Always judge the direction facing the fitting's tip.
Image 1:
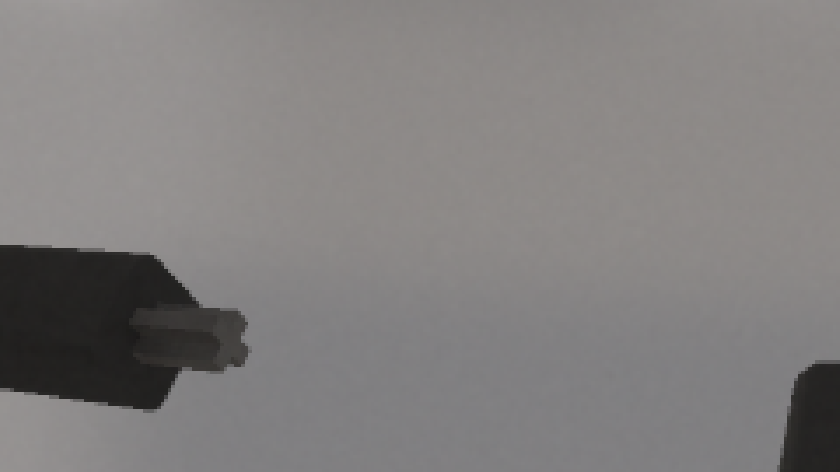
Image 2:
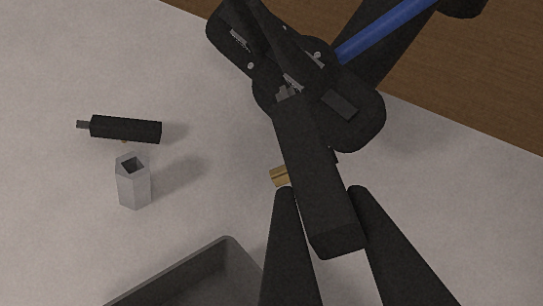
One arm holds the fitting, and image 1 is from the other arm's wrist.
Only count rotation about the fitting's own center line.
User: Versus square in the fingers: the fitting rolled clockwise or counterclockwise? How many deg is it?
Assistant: 30° clockwise
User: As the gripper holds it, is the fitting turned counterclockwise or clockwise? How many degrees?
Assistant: 30° clockwise
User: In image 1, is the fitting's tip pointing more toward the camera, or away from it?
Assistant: Toward
